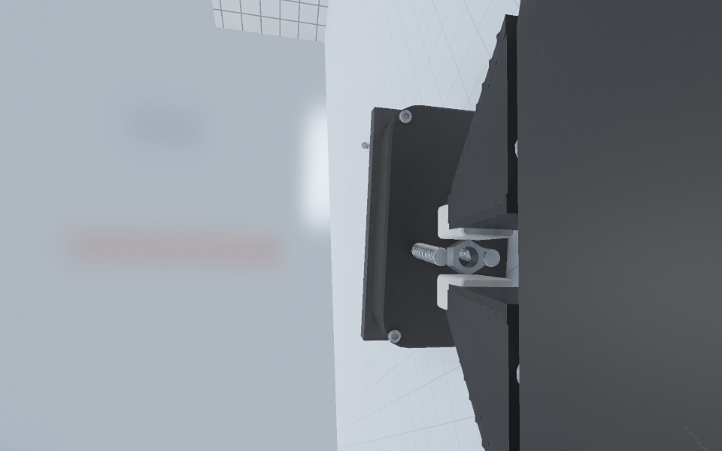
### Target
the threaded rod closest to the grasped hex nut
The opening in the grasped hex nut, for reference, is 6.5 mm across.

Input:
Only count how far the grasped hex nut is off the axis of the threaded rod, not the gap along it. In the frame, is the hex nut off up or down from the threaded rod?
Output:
up

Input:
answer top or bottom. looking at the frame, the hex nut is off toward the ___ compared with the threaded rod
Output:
top

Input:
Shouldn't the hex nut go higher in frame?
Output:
No

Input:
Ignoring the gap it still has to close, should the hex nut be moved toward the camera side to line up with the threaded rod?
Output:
Yes

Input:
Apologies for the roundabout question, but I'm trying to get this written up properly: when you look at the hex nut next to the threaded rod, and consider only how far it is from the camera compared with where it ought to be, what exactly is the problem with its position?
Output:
It's too far from the camera

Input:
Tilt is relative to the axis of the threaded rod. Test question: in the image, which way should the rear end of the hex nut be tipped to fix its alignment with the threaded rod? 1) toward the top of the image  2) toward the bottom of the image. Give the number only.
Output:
2
